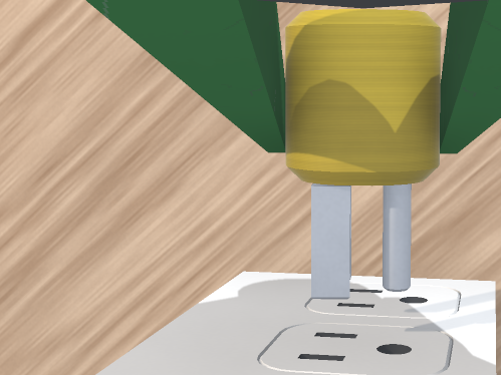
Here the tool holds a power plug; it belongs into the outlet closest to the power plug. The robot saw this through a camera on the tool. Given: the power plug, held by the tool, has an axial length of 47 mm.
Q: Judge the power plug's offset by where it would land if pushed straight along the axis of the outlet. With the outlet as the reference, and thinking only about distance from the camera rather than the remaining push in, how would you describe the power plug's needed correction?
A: Closer to the camera
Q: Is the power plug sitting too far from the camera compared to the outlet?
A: Yes
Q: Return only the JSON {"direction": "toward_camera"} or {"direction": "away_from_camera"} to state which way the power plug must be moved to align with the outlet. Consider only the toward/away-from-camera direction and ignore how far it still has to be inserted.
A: {"direction": "toward_camera"}
